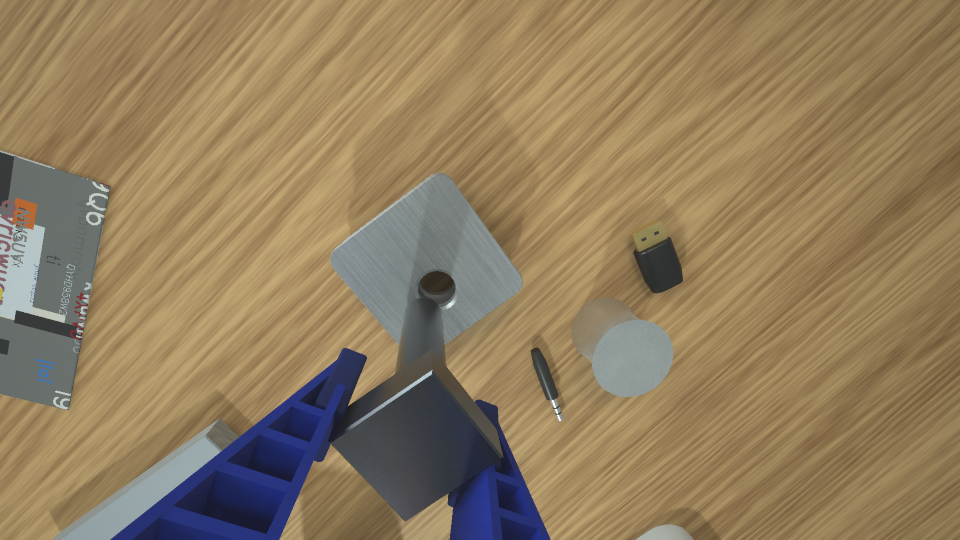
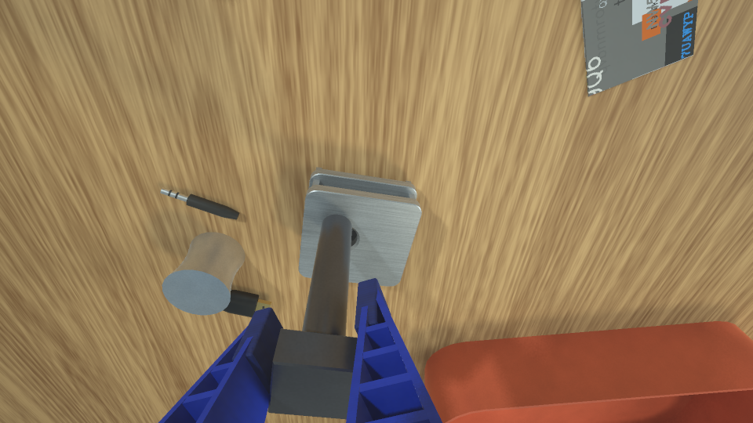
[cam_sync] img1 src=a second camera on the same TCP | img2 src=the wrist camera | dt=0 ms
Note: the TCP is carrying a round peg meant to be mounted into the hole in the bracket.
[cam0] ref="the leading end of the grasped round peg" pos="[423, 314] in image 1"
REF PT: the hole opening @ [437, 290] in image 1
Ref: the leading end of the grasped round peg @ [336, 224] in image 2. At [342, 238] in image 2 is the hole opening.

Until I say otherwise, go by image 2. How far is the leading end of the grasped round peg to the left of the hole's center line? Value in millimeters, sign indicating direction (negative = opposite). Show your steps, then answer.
Leading end at [336, 224], hole at [342, 238]
Gap along the axis ≈ 2.0 mm
Pushed straight in, it lands at [337, 222]
Its miss has a component of 6.6 px to the left
Scale that way ≈ 2.06 px/mm
Offset = 6.6 / 2.06 = 3.2 mm
So: 3.2
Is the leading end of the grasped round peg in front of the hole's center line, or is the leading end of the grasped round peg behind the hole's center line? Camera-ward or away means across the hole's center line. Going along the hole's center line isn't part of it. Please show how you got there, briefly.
Image 2: leading end at [336, 224], hole at [342, 238]
Image 1: leading end at [423, 314], hole at [437, 290]
Let g be the gap along the axis, d the offset away from image 2's camera, and s the offset to the right in image 2
s ≈ -3.2 mm
In image 2 it looks -6.5 mm out along the axis: 0.62 g + 0.79 d + 0.01 s = -6.5
In image 1 it looks 9.1 mm out along the axis: 0.29 g - 0.63 d - 0.72 s = 9.1
Solving: g = 2.1 mm, d = -9.8 mm
So: in front
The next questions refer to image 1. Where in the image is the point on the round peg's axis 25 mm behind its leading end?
[422, 340]
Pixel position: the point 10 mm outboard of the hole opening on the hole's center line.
[437, 298]
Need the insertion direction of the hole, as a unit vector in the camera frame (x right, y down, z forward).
[-0.10, -0.24, 0.97]
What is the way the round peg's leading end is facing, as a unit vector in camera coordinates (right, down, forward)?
[-0.11, -0.25, 0.96]
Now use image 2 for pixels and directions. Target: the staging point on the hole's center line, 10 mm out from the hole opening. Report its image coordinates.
[341, 251]
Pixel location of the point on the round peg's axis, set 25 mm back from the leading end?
[332, 260]
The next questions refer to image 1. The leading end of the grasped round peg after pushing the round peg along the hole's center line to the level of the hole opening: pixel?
[423, 312]
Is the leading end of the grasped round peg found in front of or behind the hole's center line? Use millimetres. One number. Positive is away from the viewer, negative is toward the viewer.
9.1
